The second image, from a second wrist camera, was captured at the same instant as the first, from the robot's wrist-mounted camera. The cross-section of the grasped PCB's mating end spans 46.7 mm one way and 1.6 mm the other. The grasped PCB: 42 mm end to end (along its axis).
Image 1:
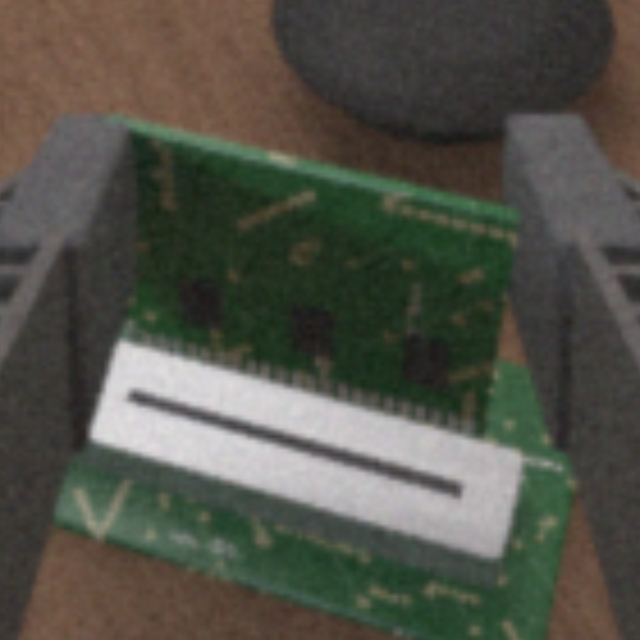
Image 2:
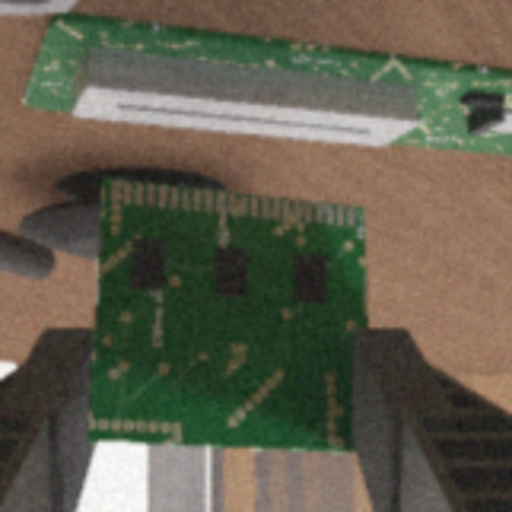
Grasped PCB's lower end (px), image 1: (302, 386)
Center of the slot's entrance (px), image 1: (289, 441)
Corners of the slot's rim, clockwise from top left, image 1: (130, 387), (465, 483), (460, 499), (123, 401)
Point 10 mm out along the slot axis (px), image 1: (288, 394)
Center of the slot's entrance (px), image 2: (248, 119)
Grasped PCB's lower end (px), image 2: (237, 193)
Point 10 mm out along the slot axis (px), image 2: (248, 173)
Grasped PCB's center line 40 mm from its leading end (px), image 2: (234, 432)
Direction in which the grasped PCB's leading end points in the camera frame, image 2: [0.02, -0.94, 0.33]
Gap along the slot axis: 14 mm
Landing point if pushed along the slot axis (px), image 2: (237, 116)
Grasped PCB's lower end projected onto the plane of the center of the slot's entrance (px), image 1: (303, 454)
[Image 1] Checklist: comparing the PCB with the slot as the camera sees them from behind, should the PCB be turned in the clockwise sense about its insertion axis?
Yes
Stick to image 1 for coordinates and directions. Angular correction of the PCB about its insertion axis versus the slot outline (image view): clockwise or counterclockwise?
clockwise
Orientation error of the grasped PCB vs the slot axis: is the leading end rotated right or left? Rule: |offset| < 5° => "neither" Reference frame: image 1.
neither
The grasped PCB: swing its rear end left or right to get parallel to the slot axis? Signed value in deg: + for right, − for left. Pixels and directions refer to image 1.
-1
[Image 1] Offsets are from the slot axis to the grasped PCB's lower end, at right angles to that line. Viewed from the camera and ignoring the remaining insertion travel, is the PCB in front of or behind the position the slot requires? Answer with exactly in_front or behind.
in_front
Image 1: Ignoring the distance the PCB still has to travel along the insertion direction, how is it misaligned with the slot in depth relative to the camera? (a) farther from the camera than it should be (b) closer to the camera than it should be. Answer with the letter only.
b
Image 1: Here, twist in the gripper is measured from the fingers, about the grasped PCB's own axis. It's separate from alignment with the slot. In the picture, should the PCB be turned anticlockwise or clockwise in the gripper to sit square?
anticlockwise
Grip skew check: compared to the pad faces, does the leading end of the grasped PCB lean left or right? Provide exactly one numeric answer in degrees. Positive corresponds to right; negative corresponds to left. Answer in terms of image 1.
-1
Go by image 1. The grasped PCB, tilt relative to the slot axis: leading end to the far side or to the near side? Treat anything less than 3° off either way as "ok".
Far side
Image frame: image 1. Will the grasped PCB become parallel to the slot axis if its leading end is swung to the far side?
No
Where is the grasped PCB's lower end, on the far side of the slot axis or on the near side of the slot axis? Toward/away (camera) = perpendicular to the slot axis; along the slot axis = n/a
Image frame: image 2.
Near side
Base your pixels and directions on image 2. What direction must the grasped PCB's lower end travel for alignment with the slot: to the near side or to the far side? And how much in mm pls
Far side, 2 mm
